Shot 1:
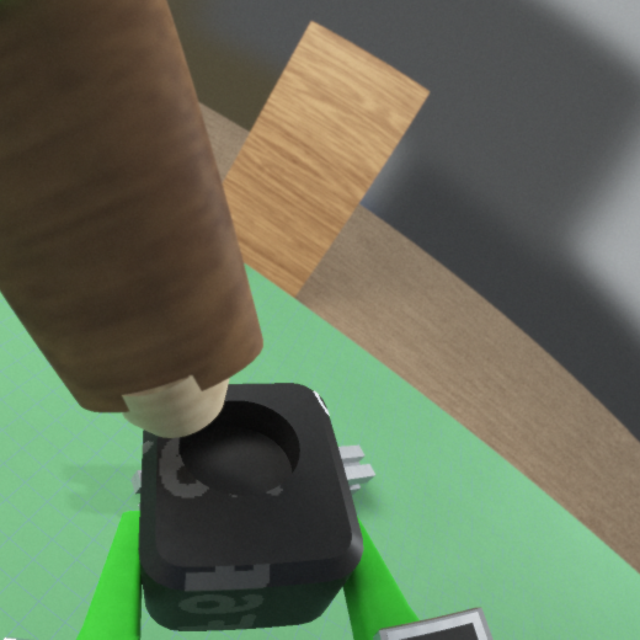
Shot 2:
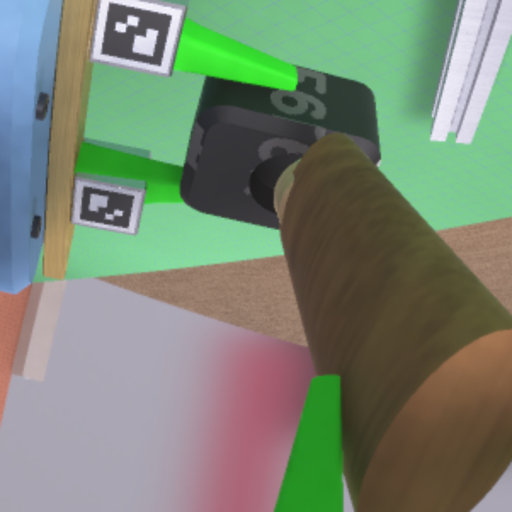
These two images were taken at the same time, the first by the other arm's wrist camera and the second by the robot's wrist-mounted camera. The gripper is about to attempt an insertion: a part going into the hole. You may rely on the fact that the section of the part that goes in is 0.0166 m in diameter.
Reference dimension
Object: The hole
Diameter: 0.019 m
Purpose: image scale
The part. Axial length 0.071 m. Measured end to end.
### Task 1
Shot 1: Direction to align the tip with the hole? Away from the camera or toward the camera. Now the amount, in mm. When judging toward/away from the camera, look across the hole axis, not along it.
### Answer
0 mm

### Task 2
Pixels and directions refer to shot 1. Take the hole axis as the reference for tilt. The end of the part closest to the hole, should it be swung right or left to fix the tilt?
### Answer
It should be swung left.

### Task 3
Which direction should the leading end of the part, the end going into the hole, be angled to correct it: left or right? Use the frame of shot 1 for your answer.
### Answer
left

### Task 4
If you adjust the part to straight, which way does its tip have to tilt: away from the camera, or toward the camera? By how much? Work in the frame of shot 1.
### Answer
Away from the camera, 4.2 degrees

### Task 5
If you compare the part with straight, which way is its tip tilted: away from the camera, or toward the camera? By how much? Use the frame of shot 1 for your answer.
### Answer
Toward the camera, 4.2 degrees

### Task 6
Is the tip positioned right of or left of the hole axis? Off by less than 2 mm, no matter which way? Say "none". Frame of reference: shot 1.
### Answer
Left

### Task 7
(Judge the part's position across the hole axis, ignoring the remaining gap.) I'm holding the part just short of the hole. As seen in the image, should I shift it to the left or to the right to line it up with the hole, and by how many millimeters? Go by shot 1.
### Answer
To the right, 9 mm
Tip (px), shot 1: [184, 407]
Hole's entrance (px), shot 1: [239, 444]
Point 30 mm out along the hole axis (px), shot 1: [262, 281]
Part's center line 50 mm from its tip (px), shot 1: [25, 68]
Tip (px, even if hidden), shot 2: [312, 184]
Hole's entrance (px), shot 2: [293, 186]
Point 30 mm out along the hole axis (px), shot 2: [290, 304]
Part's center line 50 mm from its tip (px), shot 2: [392, 346]
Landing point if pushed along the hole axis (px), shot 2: [312, 159]
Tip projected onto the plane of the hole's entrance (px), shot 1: [183, 438]
